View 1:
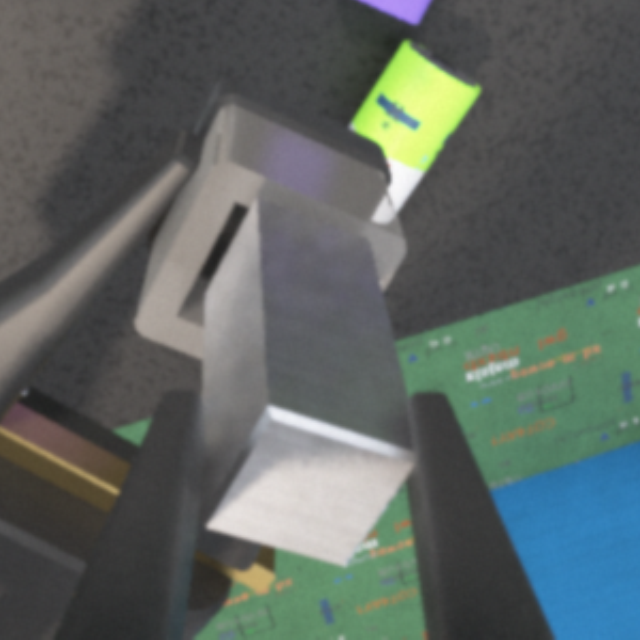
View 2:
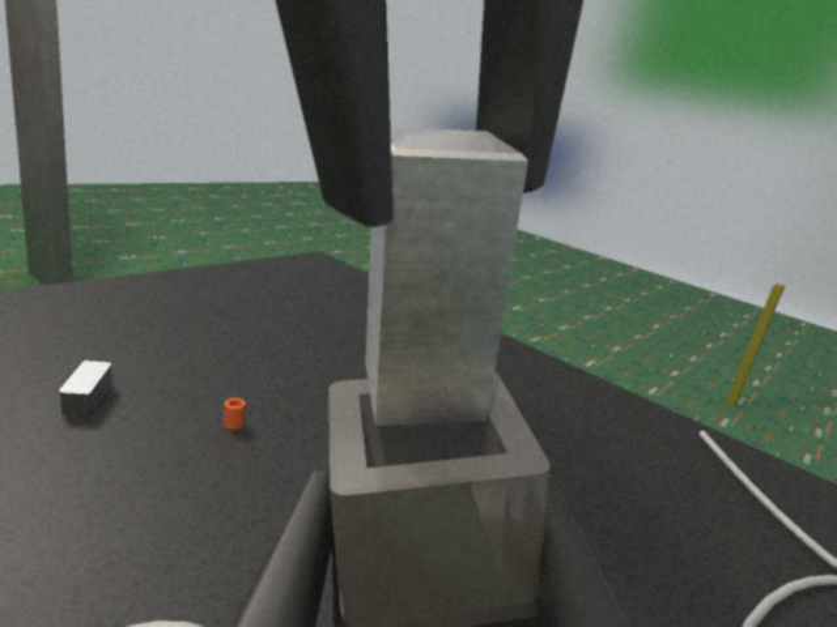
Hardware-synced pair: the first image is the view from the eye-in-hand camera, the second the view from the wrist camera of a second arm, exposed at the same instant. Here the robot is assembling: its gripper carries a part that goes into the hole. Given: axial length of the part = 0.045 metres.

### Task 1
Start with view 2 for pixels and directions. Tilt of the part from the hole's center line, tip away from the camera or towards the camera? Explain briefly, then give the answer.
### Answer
Tip at (421, 393)
30 mm back along its center line: (436, 237)
If it were straight, that would be at (419, 233)
The difference has a component of 3.3 px towards the camera
At about 1.62 px/mm, that's 3.3 / 1.62 = 2.0 mm
Its tail end leans asin(2.0 / 30) = 4° that way, so its tip points away from the camera
Answer: Away
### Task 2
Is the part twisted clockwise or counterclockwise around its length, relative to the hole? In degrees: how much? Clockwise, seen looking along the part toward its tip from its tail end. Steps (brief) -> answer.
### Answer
Across its tip, its midline runs from (374, 395) to (468, 392)
Matched to the hole, that would run from (374, 394) to (468, 392)
So it's rolled about 1° counterclockwise
Answer: Counterclockwise, 1 degree
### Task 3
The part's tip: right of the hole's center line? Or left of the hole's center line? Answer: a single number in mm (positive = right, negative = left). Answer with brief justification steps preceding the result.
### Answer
Tip at (421, 393), hole at (426, 421)
Gap along the axis ≈ 2.0 mm
Pushed straight in, it lands at (422, 403)
Its miss has a component of 4.7 px left
Scale that way ≈ 5.59 px/mm
Offset = 4.7 / 5.59 = 0.8 mm
Answer: -0.8
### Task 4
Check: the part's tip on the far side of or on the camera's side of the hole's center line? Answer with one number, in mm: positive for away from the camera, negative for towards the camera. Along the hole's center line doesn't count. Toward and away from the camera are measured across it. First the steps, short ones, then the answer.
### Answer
View 2: tip at (421, 393), hole at (426, 421)
View 1: tip at (286, 263), hole at (269, 287)
Let g be the gap along the axis, d the offset away from view 2's camera, and s the offset to the right in view 2
s ≈ -0.8 mm
In view 2 it looks 4.9 mm out along the axis: 0.83 g + 0.55 d = 4.9
In view 1 it looks -3.6 mm out along the axis: 0.5 g - 0.71 d + 0.5 s = -3.6
Solving: g = 2.0 mm, d = 5.9 mm
Answer: 5.9
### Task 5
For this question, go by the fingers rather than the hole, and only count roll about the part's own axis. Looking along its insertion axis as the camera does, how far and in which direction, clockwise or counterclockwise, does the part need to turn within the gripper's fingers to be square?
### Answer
It needs to turn 26° counterclockwise in the fingers.
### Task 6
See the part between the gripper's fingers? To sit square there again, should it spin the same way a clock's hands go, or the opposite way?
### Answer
It should spin the opposite way to a clock's hands, by 26°.
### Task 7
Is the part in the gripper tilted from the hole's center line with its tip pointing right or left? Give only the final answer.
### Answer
Left
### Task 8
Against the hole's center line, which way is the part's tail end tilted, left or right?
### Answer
Right
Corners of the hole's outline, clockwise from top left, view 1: (235, 201), (364, 257), (300, 367), (175, 316)
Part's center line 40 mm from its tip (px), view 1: (305, 459)
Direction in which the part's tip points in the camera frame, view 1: [-0.07, -0.44, 0.90]
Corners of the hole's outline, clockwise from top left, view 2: (358, 394), (474, 383), (508, 453), (366, 468)
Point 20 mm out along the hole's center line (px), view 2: (425, 315)
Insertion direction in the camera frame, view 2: [0.01, 0.92, 0.38]
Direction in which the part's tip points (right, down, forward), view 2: [-0.08, 0.89, 0.44]
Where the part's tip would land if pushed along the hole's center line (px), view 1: (286, 257)
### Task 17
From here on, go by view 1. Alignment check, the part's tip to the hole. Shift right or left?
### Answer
Left
